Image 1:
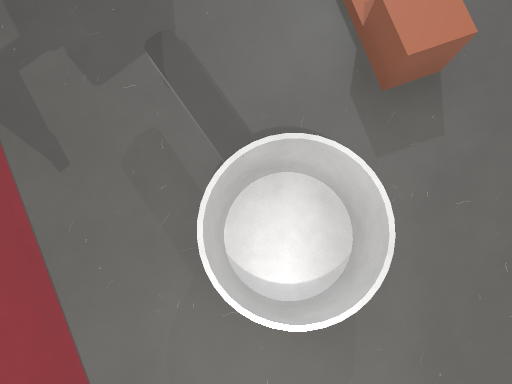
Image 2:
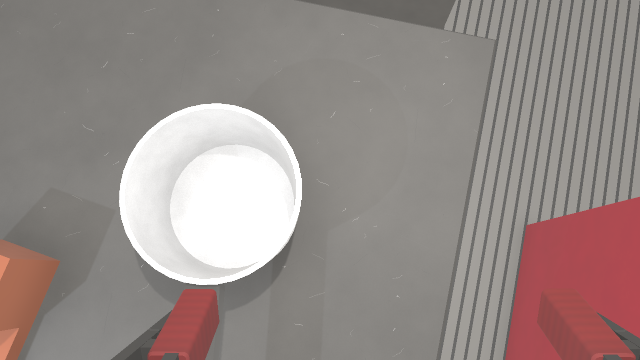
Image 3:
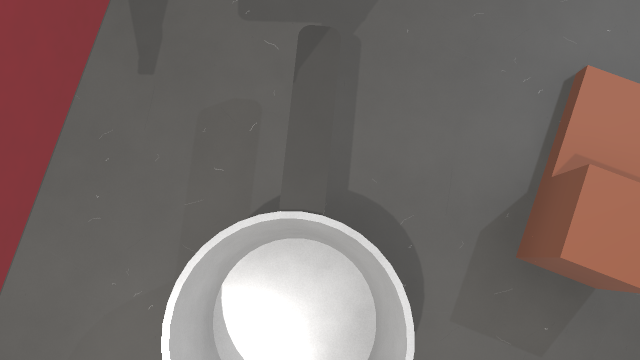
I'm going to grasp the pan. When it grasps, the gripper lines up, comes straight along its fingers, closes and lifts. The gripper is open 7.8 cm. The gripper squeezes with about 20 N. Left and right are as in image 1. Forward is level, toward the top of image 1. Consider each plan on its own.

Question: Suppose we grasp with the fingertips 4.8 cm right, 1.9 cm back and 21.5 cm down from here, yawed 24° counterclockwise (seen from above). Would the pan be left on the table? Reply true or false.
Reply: true

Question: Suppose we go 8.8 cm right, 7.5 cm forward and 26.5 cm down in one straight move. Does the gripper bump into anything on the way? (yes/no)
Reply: yes

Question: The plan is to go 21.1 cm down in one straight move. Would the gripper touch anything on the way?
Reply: No.

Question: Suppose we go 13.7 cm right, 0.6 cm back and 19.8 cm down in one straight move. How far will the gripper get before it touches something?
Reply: About 21.0 cm
